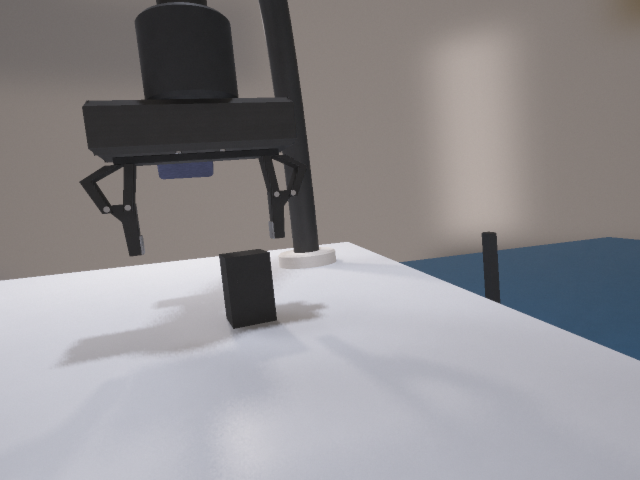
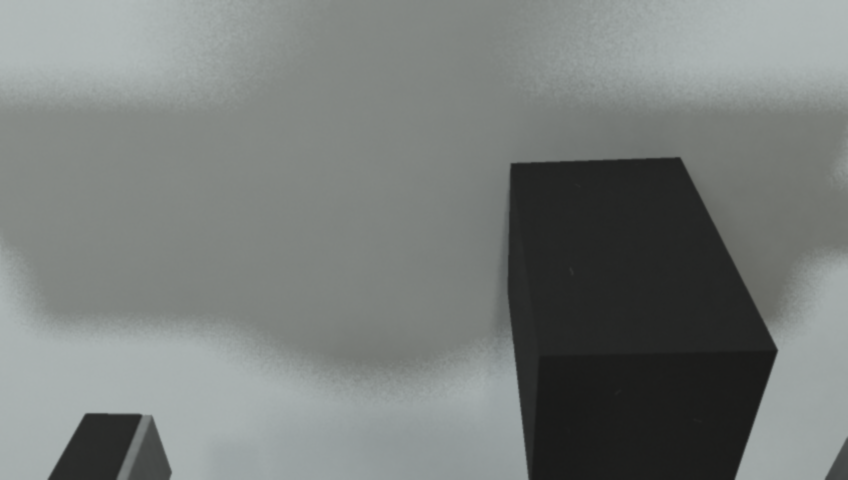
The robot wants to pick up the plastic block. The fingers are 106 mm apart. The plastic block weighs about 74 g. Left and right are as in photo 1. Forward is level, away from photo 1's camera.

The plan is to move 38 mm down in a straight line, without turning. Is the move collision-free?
Yes
